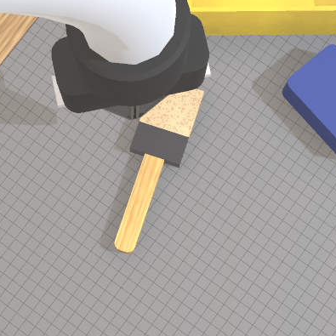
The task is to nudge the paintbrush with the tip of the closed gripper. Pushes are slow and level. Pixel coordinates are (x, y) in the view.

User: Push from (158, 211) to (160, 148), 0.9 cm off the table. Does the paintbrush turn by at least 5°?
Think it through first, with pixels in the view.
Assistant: In the view, it goes mostly up.
The center of mass is at (156, 152).
The push's line passes through the center of mass.
Pushing up, through the center of mass, slides it with almost no turn.
Answer: No.
